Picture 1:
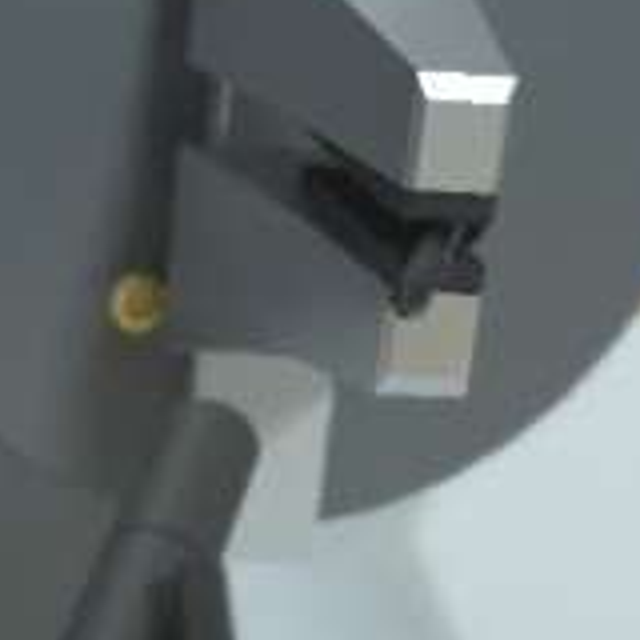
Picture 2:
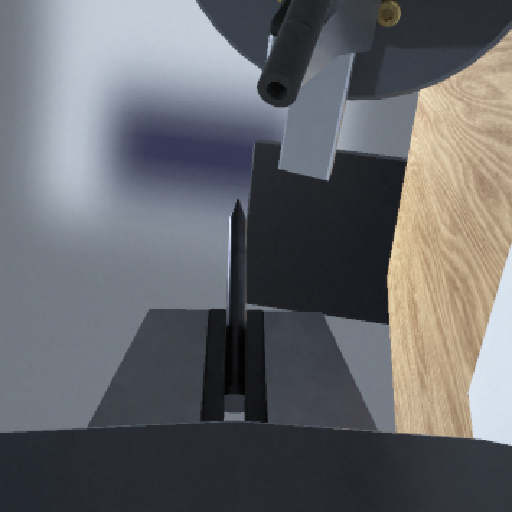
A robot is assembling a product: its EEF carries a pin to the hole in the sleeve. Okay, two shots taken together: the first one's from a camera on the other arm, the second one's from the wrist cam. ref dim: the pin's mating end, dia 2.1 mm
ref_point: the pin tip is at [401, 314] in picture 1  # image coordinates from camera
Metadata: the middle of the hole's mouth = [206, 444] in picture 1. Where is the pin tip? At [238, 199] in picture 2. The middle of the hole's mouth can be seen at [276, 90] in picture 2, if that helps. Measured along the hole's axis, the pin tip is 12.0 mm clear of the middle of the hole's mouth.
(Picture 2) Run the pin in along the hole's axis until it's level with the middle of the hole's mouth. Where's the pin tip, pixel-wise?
[264, 132]

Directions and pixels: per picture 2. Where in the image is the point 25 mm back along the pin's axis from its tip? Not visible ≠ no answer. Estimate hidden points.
[234, 382]

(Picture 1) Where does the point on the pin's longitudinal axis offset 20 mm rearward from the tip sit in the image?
[441, 235]

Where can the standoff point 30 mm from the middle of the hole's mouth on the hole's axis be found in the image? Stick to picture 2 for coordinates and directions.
[200, 285]

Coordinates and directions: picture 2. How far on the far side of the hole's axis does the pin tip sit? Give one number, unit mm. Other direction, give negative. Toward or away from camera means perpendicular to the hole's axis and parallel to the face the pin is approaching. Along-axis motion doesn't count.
7.3

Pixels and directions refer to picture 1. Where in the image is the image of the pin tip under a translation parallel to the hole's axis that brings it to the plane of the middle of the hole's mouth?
[362, 445]

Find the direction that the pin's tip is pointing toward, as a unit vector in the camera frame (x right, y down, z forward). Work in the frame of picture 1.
[-0.24, 0.39, -0.89]

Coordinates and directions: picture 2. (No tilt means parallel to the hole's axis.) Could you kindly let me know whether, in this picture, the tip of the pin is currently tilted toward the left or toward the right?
The tip is tilted toward the left.

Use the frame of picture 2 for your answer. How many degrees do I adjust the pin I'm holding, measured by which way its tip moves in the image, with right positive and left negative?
15°

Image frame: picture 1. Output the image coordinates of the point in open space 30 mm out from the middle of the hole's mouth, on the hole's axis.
[320, 162]
